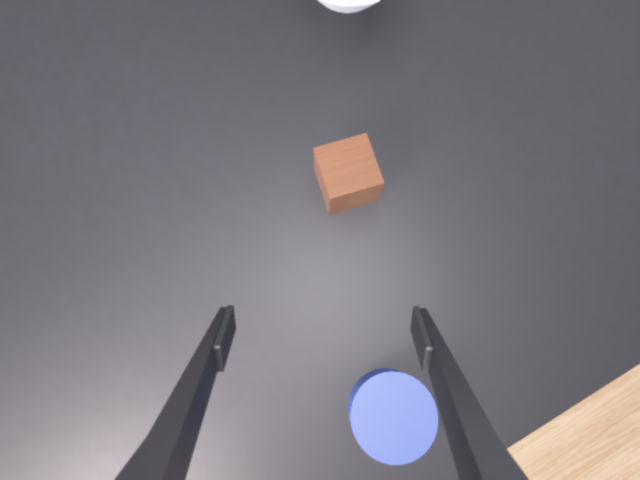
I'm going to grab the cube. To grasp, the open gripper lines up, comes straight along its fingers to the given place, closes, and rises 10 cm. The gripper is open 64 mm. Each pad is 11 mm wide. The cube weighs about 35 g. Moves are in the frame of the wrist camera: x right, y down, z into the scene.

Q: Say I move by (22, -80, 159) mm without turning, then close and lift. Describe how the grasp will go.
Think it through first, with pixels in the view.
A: Open fingertips: (307, 170) and (394, 170)
Their height above the table: 16 mm
Way in: clear.
The fingers overlap it by 34 mm from their tips.
Width at the pads: 45 mm
Once gripped, the pads press on it head-on.
Weight: about 35 g
Center of mass: (346, 175)
The pads can hold that.
Answer: It's held firmly, and lifts cleanly.

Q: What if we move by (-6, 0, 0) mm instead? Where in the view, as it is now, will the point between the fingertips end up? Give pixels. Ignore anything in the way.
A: (306, 317)

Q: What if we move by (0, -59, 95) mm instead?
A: (321, 187)
